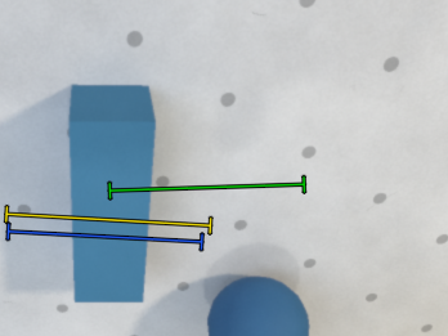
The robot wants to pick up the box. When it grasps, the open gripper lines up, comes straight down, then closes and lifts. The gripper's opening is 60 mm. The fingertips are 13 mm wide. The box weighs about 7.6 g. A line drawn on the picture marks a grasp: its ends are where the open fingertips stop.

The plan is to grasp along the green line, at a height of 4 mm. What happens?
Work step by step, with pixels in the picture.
Open fingertips: (109, 190) and (304, 184)
Way in: a finger hits the box at (107, 219).
Answer: A finger hits the box on the way in.
